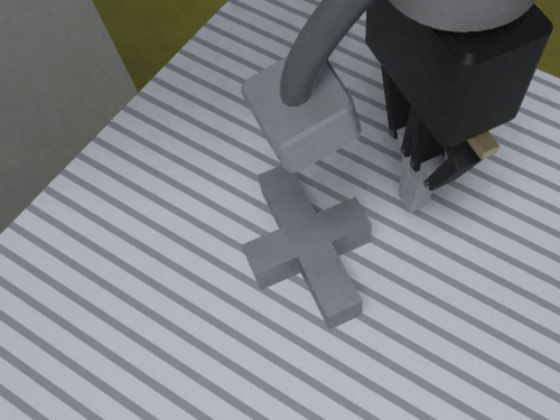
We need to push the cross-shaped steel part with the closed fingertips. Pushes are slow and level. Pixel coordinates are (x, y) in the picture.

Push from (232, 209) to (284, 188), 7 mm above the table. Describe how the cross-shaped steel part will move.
It slides, and turns clockwise by about 20° (seen from above).
